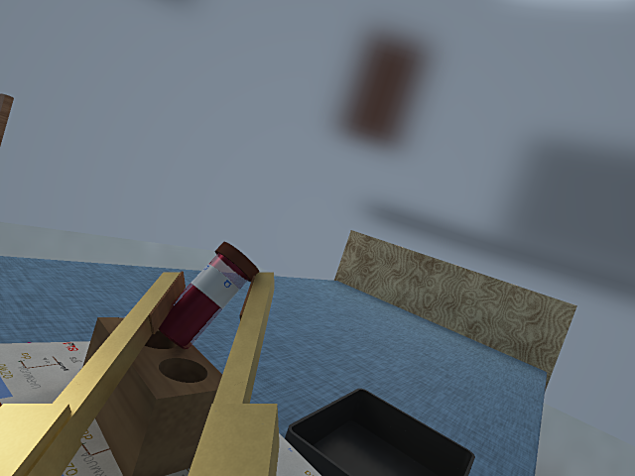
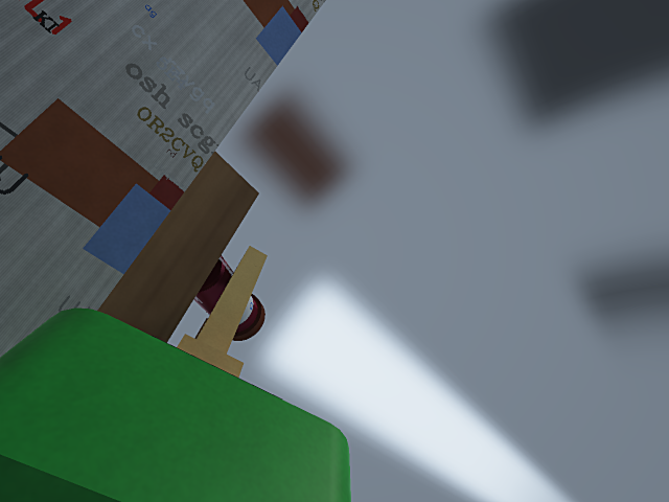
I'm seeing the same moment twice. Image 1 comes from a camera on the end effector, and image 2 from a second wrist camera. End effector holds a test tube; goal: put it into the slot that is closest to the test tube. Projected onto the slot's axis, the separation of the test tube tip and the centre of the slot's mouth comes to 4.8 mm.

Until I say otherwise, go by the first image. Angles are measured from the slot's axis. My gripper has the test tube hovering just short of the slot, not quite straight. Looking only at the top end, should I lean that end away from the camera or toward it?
Toward the camera.
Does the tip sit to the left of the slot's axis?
no
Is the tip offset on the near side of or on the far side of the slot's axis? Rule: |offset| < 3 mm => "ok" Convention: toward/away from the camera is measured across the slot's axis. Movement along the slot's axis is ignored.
near side
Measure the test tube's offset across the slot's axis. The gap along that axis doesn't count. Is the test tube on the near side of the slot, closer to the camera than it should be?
Yes
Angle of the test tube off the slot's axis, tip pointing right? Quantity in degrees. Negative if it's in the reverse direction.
-26
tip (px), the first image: (170, 337)
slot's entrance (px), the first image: (156, 339)
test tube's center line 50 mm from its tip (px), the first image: (240, 259)
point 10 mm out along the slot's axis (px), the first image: (162, 319)
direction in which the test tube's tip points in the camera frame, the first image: [-0.60, 0.73, -0.33]
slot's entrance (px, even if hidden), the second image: (203, 246)
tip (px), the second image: (200, 269)
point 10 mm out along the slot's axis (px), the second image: (221, 260)
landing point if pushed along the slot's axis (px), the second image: (191, 262)
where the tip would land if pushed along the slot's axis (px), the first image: (167, 346)
